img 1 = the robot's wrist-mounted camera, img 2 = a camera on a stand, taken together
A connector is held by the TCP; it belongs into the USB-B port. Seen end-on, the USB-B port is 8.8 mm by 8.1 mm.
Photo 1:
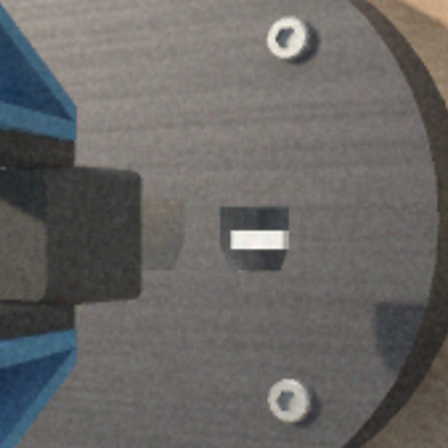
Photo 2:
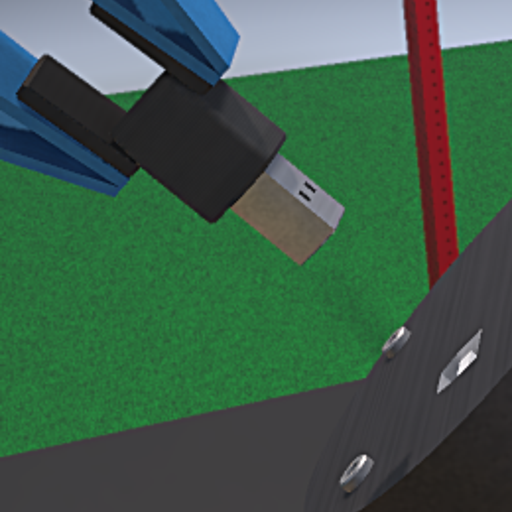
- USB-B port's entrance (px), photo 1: x=254, y=239
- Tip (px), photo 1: x=150, y=234
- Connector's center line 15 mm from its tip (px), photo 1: x=79, y=234
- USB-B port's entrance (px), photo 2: x=459, y=362
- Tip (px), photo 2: x=323, y=239
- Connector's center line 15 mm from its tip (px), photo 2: x=233, y=165
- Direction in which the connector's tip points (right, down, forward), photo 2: [0.73, 0.65, 0.19]
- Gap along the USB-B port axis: 24 mm
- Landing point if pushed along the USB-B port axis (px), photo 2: x=463, y=354
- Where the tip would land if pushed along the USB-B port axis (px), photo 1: x=241, y=234

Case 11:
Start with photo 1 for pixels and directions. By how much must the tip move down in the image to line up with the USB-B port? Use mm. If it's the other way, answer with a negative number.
1

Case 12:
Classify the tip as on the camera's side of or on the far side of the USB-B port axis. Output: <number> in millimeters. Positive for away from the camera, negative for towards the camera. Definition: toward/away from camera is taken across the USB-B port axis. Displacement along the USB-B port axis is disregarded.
2

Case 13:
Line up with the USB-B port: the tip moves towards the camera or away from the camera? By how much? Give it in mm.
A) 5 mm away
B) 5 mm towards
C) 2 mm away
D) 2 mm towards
D
